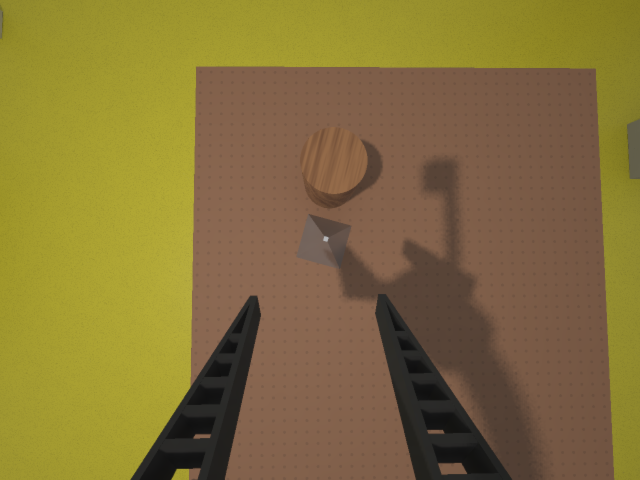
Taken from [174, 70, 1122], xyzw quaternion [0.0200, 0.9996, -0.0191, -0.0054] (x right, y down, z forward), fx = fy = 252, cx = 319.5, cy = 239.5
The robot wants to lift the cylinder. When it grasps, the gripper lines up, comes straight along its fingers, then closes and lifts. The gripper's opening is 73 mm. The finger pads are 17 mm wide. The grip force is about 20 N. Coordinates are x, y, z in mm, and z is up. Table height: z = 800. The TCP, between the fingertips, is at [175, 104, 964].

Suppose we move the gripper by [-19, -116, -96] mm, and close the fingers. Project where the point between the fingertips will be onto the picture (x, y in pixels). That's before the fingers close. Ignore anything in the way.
[332, 169]

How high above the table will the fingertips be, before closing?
68 mm

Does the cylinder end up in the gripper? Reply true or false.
true

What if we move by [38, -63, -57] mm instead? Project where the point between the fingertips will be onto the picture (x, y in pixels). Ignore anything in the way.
[270, 217]

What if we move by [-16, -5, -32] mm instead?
[338, 287]

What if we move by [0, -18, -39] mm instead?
[317, 271]

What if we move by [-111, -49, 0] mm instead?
[489, 218]

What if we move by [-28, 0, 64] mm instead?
[395, 339]

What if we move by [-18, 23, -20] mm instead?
[344, 331]

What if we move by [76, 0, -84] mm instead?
[238, 288]

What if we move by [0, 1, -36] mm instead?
[318, 295]
